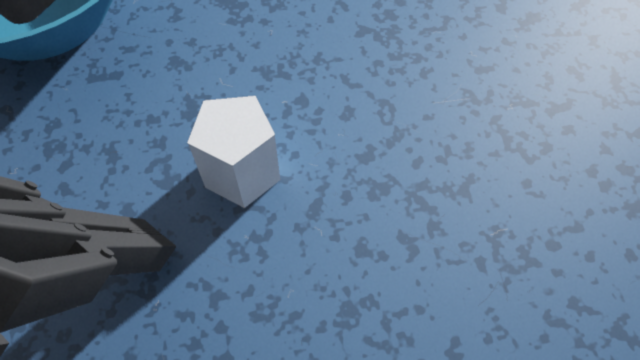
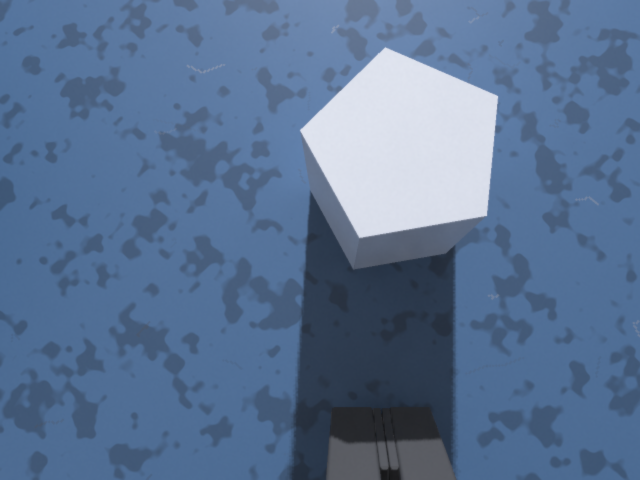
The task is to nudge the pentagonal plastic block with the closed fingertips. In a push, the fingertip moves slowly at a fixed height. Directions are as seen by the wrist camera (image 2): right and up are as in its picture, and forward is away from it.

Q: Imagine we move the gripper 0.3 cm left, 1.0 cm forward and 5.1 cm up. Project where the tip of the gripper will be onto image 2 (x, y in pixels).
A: (364, 223)

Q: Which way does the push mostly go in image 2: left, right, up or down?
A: up

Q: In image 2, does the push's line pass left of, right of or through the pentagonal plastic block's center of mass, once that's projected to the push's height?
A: Left of it

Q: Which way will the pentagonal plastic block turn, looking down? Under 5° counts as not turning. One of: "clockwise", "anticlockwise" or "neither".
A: clockwise
